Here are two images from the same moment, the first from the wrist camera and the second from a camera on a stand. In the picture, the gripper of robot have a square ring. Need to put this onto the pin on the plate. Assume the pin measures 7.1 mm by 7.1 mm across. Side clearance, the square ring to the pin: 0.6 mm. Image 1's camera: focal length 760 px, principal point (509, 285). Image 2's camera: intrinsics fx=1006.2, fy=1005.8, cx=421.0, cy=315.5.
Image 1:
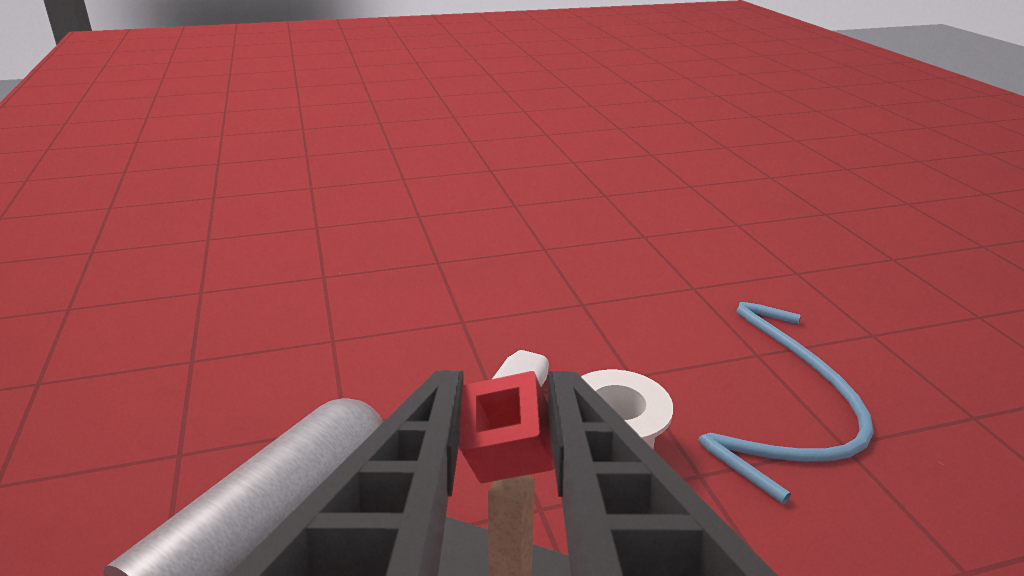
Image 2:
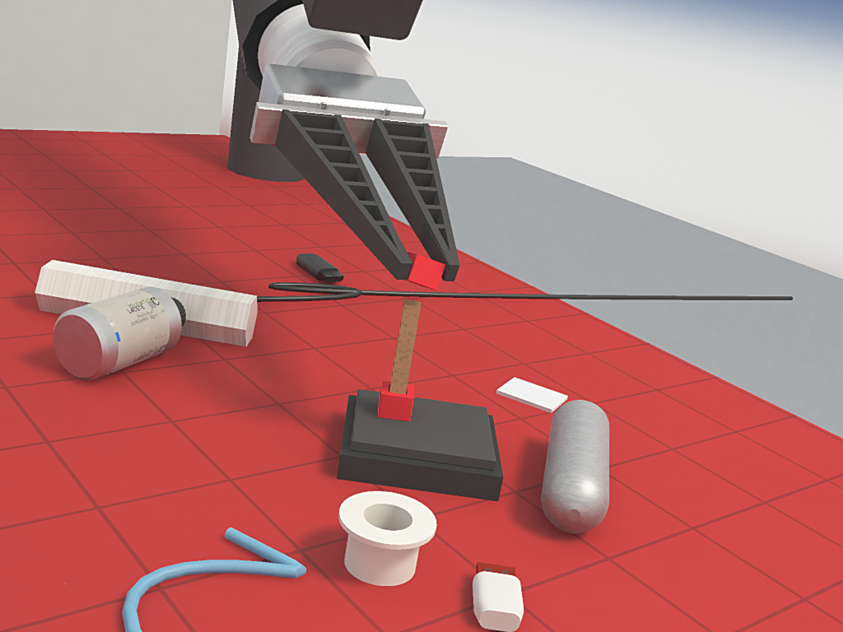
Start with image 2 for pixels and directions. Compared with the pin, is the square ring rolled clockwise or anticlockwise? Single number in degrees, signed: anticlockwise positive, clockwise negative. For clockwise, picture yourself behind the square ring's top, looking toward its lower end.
22

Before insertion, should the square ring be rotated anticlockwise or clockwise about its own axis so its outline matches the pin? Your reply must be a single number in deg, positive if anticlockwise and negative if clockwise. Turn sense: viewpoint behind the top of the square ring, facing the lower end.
-22

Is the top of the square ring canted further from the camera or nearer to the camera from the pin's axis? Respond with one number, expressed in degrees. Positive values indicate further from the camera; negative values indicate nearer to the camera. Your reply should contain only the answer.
19

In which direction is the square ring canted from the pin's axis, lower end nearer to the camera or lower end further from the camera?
Nearer

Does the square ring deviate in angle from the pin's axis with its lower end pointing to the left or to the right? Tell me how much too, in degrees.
Left, 9°

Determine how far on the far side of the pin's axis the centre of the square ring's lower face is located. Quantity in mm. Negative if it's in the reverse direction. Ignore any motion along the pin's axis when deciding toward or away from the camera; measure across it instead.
-1.3

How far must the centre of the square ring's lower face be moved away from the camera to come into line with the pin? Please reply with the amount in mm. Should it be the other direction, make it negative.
1.3

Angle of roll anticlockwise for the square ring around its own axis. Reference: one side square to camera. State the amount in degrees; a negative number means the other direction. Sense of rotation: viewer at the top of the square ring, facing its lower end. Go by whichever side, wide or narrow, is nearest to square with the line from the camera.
26
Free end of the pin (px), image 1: (511, 484)
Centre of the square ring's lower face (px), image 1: (515, 444)
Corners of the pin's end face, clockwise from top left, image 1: (501, 467), (534, 477), (522, 502), (487, 491)
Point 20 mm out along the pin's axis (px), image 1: (512, 404)
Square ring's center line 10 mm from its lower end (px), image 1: (500, 414)
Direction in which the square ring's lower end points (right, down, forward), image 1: [0.28, 0.69, 0.67]
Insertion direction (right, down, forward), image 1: [-0.01, 0.86, 0.51]
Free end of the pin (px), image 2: (412, 303)
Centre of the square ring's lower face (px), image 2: (415, 283)
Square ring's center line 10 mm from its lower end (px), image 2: (423, 261)
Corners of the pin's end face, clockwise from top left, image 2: (404, 299), (420, 301), (420, 307), (404, 304)
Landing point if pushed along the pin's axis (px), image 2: (411, 304)
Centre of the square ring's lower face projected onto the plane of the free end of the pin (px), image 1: (514, 480)

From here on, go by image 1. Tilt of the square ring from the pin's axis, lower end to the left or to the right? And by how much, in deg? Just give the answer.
Right, 16°

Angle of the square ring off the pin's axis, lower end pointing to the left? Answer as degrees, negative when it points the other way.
-16
